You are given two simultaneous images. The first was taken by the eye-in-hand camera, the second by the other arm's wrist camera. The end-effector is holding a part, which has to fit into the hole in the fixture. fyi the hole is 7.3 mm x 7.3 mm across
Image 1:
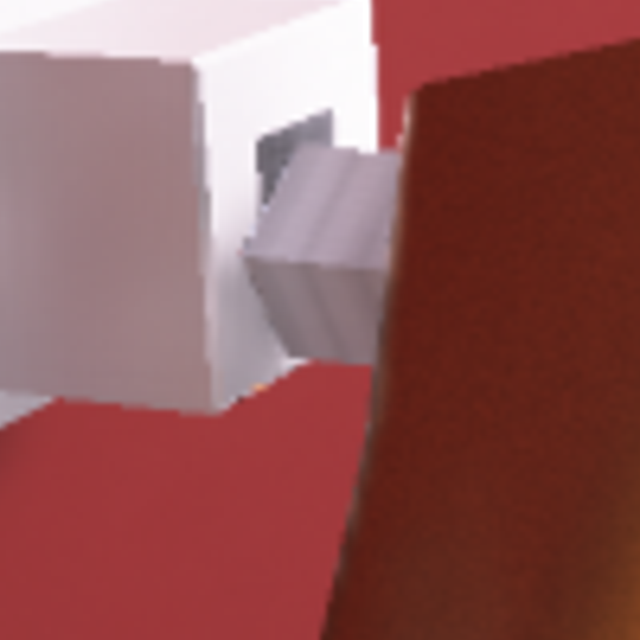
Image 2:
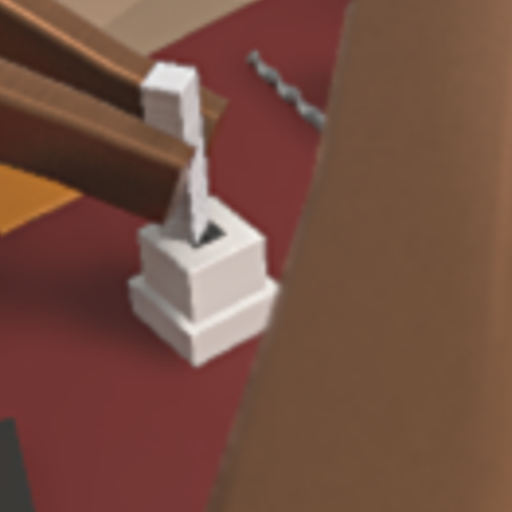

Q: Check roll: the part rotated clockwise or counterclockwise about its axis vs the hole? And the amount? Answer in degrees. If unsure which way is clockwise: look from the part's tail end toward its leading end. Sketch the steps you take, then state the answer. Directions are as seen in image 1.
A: Across its leading end, its midline runs from (257, 306) to (314, 194)
Matched to the hole, that would run from (249, 269) to (321, 230)
So it's rolled about 33° counterclockwise
Answer: Counterclockwise, 33 degrees

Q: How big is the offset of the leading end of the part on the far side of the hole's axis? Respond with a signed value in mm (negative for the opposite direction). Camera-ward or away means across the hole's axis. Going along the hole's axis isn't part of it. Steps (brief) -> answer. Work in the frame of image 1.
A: Image 1: leading end at (286, 249), hole at (300, 197)
Image 2: leading end at (185, 230), hole at (200, 232)
Let g be the gap along the axis, d the offset away from image 1's camera, and s the offset downward in image 1
s ≈ 2.5 mm
In image 1 it looks -0.5 mm out along the axis: 0.87 g + 0.5 d = -0.5
In image 2 it looks 0.7 mm out along the axis: 0.78 g - 0.6 d - 0.17 s = 0.7
Solving: g = 0.3 mm, d = -1.5 mm
Answer: -1.5

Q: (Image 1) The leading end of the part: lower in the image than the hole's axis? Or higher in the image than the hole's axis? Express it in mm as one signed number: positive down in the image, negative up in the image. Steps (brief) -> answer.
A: Leading end at (286, 249), hole at (300, 197)
Gap along the axis ≈ 0.3 mm
Pushed straight in, it lands at (280, 248)
Its miss has a component of 52.7 px down in the image
Scale that way ≈ 21.47 px/mm
Offset = 52.7 / 21.47 = 2.5 mm
Answer: 2.5

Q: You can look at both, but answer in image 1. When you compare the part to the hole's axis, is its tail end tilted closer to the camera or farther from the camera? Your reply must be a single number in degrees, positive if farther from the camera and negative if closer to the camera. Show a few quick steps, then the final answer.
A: If it were straight, the part would be seen about 60° from end-on
It's seen about 62° from end-on
Its tail end leans 62 - 60 = 2° farther from the camera, so its leading end points closer to the camera
Answer: 2
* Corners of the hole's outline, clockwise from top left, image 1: (255, 139), (333, 105), (342, 253), (265, 292)
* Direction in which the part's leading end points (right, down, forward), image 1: [-0.93, -0.09, 0.36]
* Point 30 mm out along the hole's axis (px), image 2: (188, 96)
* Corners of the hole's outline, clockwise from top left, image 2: (172, 231), (205, 215), (228, 234), (195, 250)
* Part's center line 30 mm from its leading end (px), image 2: (170, 98)
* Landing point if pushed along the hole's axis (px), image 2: (185, 231)
